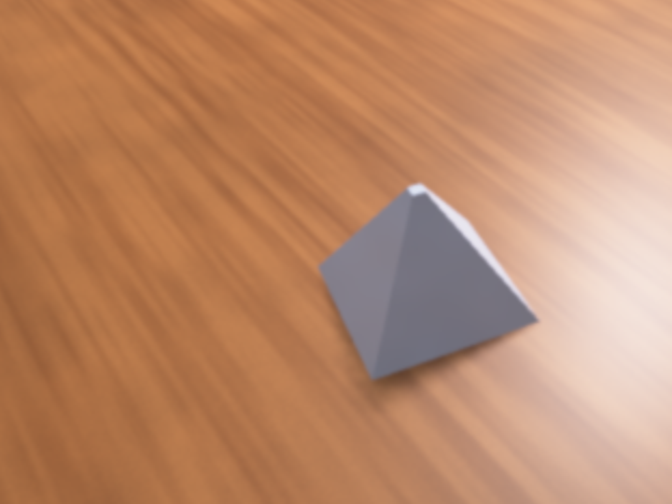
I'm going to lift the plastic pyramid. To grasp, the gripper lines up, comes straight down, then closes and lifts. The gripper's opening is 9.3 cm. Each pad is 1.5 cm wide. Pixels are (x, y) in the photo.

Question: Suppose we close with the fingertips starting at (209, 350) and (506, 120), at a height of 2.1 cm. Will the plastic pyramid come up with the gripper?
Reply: No
